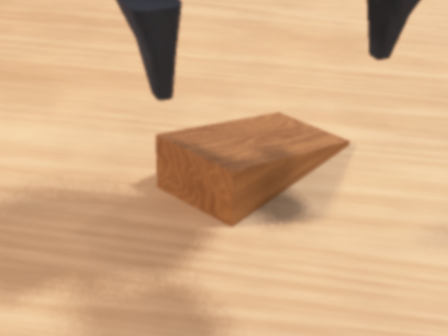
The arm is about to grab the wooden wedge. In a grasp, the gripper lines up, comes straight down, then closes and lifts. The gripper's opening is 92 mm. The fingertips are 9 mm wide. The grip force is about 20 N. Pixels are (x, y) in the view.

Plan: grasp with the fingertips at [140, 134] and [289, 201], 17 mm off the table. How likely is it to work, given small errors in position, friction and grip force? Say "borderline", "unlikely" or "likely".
likely
